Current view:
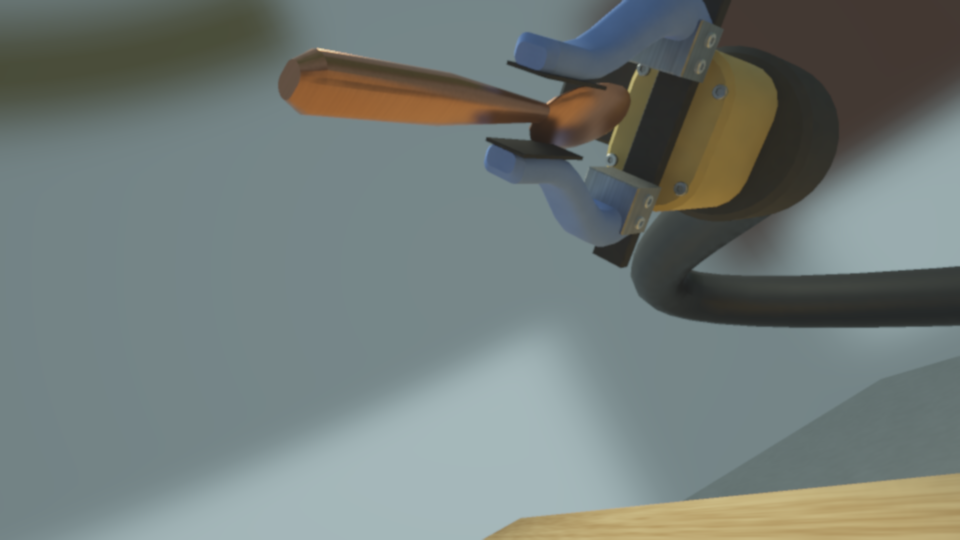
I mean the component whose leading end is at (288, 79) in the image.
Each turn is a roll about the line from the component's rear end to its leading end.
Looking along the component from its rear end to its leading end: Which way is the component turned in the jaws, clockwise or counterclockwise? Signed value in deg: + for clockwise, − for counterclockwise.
-31.8
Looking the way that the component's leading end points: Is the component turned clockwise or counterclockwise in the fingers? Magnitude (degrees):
counterclockwise, 31.8°
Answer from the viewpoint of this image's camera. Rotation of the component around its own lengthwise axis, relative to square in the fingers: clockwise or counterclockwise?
clockwise
